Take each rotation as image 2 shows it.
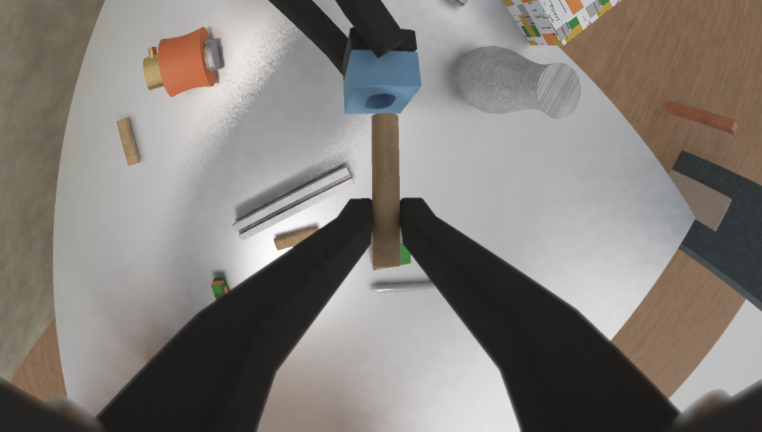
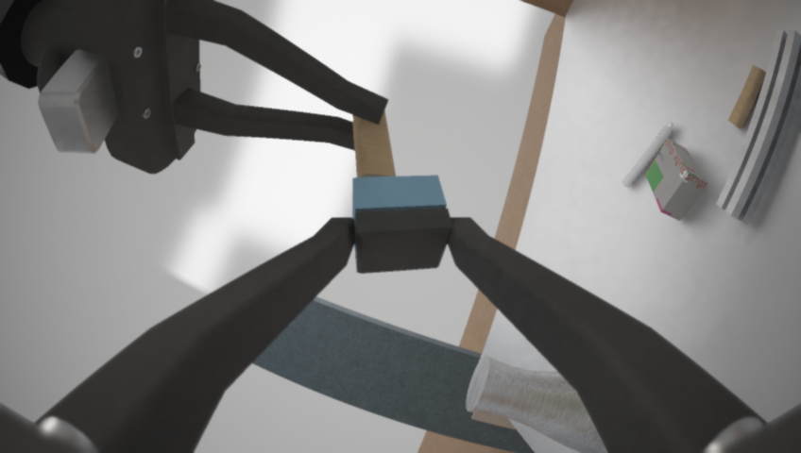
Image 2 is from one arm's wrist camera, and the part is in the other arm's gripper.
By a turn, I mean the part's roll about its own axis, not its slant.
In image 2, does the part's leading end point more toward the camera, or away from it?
toward
